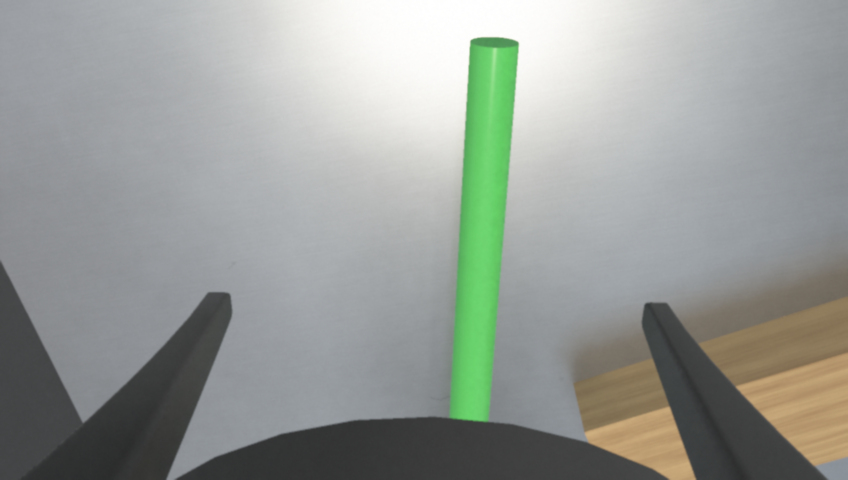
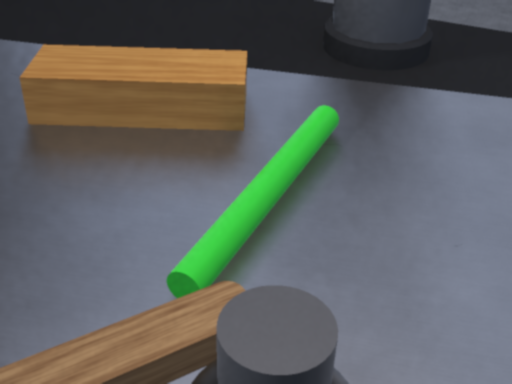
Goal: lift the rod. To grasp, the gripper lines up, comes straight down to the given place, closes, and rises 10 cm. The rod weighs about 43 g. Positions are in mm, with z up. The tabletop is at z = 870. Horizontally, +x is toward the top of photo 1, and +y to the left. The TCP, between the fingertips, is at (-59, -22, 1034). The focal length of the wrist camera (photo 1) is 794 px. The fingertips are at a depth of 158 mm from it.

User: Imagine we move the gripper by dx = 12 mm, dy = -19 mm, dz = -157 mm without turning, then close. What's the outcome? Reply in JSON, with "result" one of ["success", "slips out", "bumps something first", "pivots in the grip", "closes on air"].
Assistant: {"result": "success"}

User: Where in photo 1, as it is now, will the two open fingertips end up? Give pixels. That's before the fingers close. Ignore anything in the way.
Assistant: (380, 52) and (603, 56)

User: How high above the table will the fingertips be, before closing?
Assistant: 7 mm

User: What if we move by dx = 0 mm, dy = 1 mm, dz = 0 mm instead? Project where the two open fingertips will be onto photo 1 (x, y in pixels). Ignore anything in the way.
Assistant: (227, 303) and (638, 313)
